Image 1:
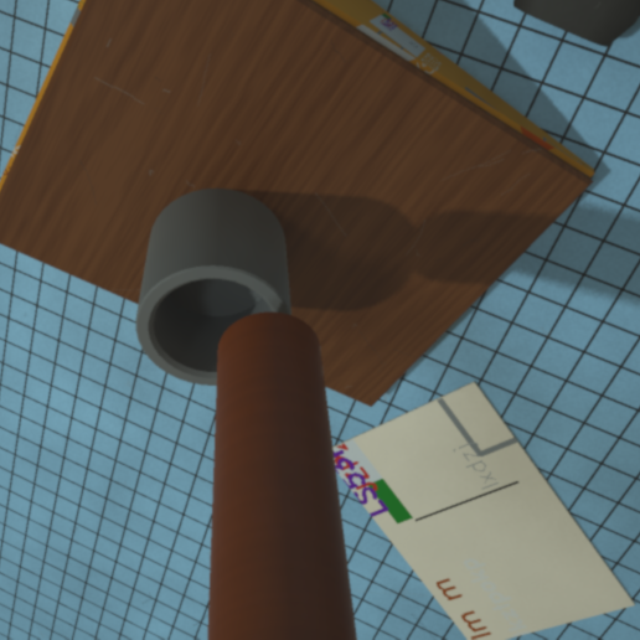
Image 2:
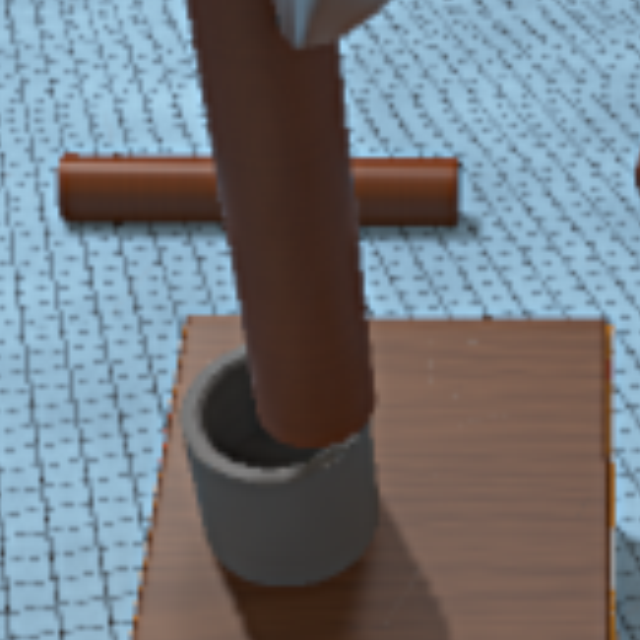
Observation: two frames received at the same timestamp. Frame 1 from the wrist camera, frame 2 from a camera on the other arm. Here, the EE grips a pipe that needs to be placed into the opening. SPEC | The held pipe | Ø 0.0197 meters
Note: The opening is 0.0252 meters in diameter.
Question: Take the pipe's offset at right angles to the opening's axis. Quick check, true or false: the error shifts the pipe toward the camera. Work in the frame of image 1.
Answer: True
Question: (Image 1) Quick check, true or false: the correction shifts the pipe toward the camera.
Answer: False
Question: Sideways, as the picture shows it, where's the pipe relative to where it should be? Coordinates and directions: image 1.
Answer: Too far right
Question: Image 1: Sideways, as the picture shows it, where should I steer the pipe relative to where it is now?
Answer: Further left
